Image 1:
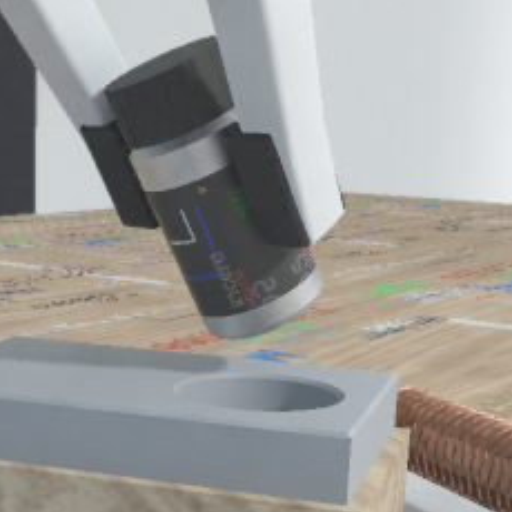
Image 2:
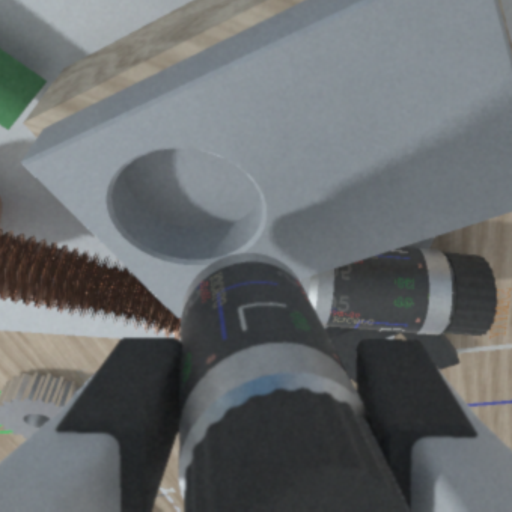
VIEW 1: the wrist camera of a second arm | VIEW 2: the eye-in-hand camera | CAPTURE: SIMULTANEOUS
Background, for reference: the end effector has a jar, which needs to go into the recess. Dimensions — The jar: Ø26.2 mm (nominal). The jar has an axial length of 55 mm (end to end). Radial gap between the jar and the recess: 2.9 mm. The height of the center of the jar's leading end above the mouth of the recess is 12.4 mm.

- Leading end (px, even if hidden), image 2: [243, 308]
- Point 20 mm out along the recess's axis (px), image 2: [170, 288]
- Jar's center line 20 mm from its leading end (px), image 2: [257, 364]
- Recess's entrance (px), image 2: [187, 211]
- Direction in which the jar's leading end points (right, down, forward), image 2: [-0.17, -0.19, 0.97]
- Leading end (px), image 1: [267, 312]
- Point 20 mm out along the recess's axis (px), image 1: [264, 289]
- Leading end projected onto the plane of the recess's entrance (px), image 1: [264, 370]
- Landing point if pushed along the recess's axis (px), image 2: [247, 262]
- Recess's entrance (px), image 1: [258, 390]

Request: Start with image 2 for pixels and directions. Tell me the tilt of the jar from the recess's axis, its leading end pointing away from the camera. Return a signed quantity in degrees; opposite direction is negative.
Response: 26.8

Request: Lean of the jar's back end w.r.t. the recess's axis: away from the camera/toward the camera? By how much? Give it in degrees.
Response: 26.8° toward
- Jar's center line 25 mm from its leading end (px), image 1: [222, 205]
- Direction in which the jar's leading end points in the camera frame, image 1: [0.41, 0.83, 0.38]

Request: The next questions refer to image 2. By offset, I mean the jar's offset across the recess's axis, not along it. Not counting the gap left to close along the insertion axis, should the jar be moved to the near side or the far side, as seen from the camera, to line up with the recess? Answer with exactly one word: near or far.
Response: near

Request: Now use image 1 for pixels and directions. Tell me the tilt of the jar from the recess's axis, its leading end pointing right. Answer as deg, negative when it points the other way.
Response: 24.6

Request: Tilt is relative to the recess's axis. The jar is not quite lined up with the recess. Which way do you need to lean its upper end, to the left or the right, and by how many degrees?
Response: To the right, 24.6°
